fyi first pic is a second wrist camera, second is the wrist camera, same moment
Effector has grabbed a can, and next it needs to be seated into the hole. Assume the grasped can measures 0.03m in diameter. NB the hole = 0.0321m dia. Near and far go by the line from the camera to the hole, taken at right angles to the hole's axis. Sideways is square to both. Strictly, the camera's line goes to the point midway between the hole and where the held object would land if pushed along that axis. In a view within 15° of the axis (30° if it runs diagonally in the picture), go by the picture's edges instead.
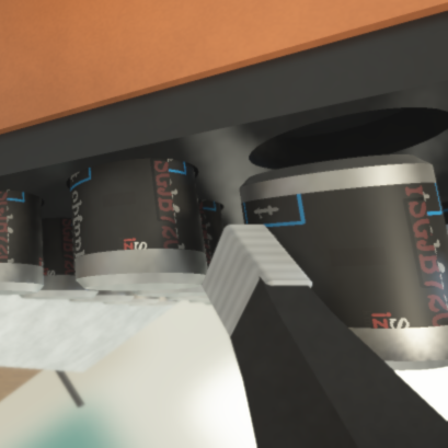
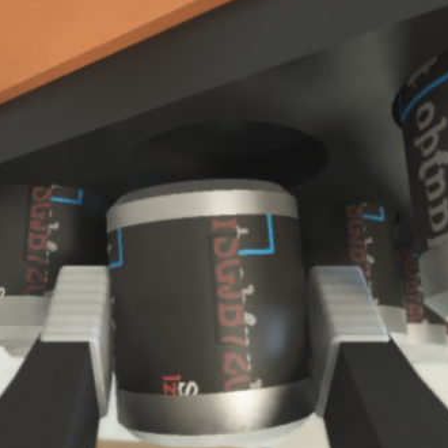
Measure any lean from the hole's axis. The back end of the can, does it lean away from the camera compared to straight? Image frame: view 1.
Yes

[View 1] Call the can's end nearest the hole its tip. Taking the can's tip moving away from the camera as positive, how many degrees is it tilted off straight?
-9°

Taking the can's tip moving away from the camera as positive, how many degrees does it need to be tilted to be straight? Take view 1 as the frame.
9°

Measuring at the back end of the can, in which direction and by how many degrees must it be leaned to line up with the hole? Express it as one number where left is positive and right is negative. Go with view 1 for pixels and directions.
-3°

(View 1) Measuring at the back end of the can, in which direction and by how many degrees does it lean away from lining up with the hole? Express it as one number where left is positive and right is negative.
+3°

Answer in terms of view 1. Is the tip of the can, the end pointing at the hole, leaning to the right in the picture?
Yes

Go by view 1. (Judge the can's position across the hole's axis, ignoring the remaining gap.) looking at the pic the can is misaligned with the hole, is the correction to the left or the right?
to the right

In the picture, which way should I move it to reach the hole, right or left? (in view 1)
right

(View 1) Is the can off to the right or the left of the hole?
It's off to the left.
